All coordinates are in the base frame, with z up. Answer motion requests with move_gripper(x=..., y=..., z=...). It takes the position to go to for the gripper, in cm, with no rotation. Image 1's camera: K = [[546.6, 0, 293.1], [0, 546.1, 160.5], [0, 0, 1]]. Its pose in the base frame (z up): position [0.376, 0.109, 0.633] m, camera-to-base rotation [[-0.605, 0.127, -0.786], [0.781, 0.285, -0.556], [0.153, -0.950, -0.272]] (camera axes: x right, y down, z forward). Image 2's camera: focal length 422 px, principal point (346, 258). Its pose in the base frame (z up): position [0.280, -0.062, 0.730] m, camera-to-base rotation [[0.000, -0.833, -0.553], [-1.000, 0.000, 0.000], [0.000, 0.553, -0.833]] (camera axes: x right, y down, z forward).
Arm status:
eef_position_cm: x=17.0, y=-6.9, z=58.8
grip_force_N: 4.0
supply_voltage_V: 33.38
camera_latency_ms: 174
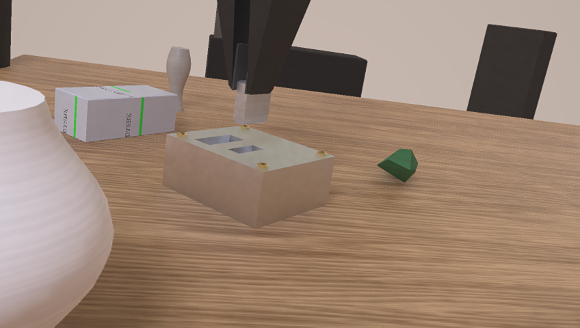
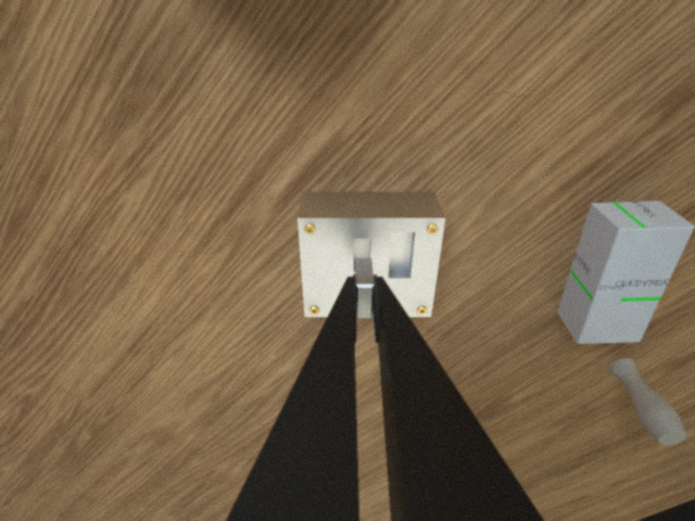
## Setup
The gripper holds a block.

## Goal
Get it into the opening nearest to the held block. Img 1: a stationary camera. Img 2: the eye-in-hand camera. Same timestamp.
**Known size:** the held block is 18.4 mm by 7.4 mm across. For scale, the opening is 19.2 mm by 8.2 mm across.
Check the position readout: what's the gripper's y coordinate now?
-6.9 cm
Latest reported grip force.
4.0 N
